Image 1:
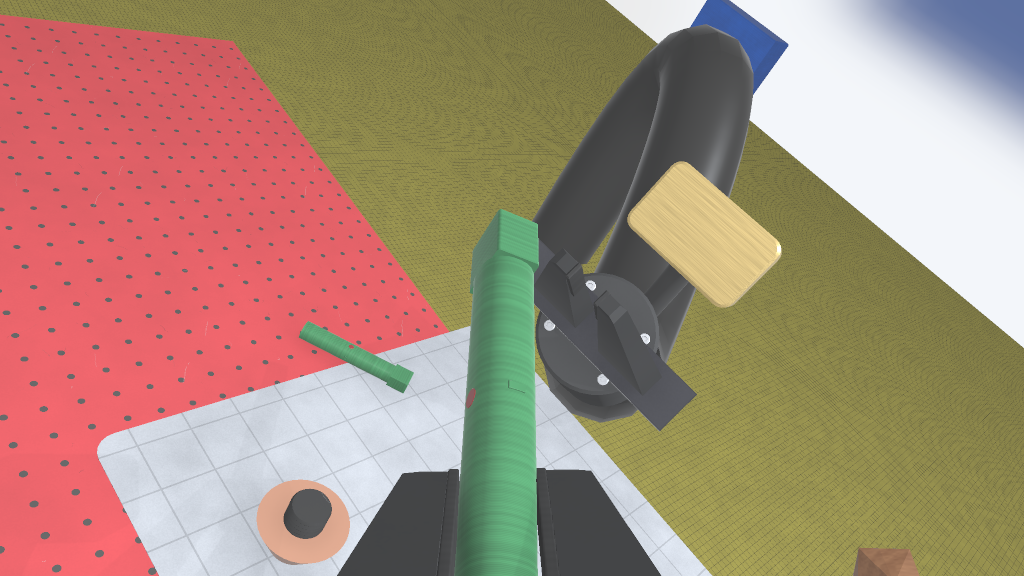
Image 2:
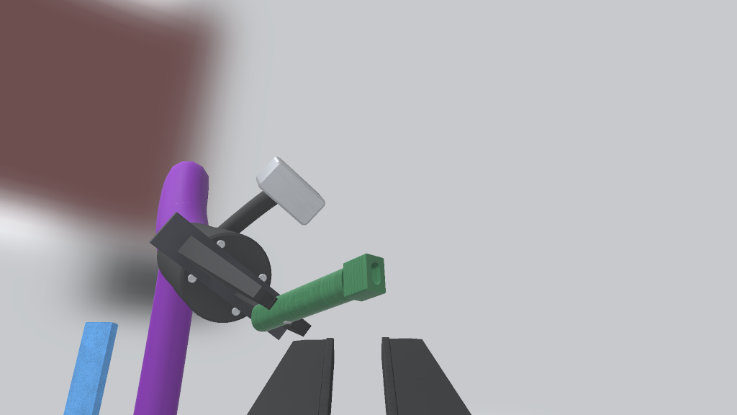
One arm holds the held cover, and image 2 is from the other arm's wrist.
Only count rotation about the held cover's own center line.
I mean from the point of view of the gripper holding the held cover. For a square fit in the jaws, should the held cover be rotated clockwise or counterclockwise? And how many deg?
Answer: 27° counterclockwise

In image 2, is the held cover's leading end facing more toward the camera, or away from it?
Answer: toward

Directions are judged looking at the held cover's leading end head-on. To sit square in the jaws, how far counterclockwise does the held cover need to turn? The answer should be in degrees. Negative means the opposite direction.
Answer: -27

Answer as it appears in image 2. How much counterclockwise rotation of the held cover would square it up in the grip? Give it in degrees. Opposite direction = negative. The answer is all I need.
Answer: -27
